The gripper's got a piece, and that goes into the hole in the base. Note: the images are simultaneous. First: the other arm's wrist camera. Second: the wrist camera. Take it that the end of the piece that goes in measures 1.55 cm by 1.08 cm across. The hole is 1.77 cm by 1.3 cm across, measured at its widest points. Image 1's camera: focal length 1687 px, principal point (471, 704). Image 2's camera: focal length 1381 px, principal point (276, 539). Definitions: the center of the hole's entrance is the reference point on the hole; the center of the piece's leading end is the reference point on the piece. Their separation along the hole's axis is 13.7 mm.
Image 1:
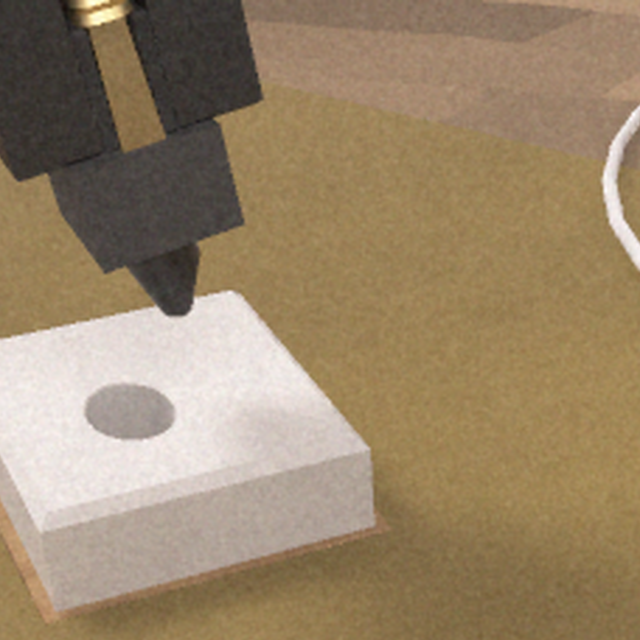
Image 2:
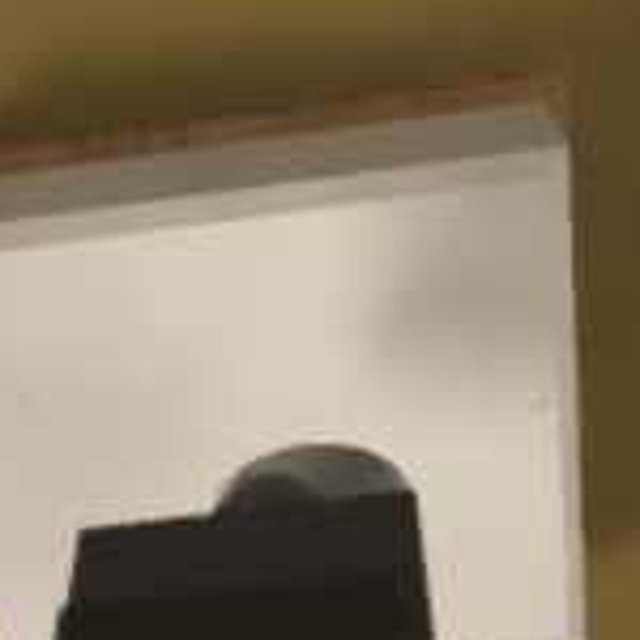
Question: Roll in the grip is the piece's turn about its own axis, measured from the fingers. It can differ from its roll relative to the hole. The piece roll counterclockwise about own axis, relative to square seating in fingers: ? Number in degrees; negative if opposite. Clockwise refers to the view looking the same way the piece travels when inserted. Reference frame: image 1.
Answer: 0
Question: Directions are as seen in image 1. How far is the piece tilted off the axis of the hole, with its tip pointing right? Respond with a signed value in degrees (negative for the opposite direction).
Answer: 8
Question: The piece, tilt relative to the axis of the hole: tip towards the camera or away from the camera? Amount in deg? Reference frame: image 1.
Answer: 2° away
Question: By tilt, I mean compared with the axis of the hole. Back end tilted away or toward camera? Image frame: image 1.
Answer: toward
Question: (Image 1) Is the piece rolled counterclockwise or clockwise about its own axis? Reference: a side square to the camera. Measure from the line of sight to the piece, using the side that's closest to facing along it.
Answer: counterclockwise
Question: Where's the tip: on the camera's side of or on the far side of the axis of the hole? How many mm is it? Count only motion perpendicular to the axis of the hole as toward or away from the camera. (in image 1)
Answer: 4.4 mm to the far side
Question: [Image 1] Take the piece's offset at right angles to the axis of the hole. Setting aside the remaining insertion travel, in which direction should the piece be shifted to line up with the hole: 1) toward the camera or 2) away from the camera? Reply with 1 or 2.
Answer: 1
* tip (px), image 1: (176, 307)
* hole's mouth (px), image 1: (130, 410)
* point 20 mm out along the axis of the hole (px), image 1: (110, 287)
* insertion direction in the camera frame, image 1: [0.01, 0.77, 0.64]
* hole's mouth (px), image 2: (314, 509)
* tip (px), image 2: (271, 496)
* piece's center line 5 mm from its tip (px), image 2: (270, 538)
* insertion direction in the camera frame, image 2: [0.02, -0.53, 0.85]
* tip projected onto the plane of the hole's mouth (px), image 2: (275, 416)
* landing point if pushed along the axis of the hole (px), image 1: (187, 389)
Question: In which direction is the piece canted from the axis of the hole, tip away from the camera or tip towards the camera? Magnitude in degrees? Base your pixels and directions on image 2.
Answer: 8° towards
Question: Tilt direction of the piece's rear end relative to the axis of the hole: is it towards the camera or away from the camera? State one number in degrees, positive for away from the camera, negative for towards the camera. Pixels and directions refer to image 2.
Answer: 8
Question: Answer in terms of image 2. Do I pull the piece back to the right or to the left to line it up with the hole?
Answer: right
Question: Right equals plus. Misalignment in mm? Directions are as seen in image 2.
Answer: -3.6 mm
